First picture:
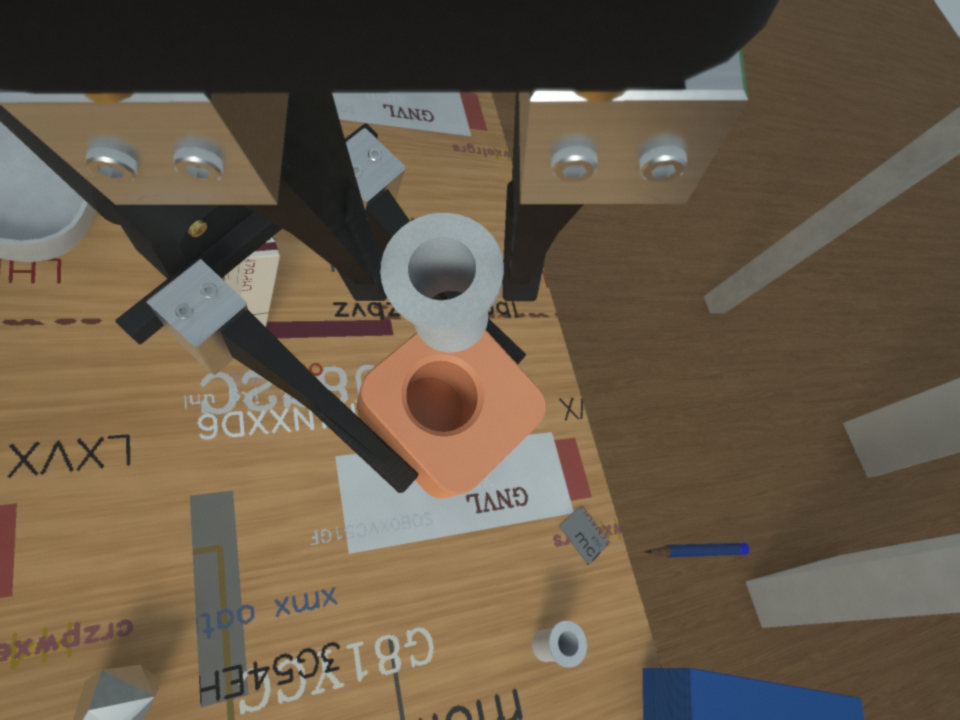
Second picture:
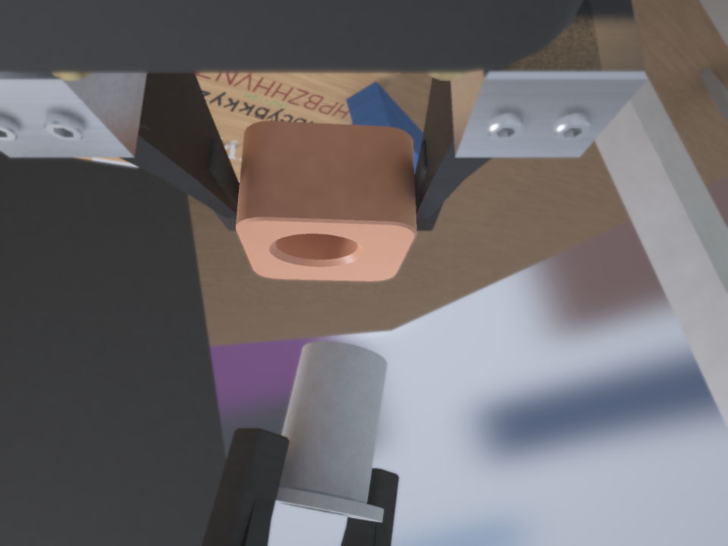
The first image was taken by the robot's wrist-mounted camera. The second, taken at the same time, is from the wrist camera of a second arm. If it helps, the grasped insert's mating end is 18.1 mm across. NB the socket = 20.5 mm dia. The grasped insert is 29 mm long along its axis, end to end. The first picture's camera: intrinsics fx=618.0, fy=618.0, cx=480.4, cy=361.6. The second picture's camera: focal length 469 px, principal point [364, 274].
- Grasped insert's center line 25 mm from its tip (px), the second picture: [319, 486]
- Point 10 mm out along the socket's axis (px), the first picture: [450, 386]
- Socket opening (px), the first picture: [443, 394]
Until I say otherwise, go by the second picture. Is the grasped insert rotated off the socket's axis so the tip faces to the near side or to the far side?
Far side
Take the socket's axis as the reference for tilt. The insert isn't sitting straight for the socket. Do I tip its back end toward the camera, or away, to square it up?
Away
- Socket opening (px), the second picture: [316, 251]
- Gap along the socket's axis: 27.9 mm
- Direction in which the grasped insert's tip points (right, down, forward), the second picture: [0.16, -0.86, 0.47]
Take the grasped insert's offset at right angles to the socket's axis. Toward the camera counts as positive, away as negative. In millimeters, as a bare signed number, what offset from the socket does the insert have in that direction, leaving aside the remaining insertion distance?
11.9
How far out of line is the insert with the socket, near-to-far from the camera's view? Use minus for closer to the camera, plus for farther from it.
-11.9 mm
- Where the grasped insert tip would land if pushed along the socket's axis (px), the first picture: [431, 348]
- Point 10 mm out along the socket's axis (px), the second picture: [315, 290]
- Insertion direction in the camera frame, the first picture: [-0.24, 0.26, 0.94]
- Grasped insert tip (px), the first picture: [450, 316]
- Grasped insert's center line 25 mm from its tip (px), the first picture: [443, 275]
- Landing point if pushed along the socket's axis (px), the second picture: [345, 234]
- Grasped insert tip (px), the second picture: [344, 357]
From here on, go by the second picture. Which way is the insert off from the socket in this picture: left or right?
right
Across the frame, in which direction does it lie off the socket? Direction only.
right
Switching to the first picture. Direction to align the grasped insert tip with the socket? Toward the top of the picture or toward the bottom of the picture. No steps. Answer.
Down
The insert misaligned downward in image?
No
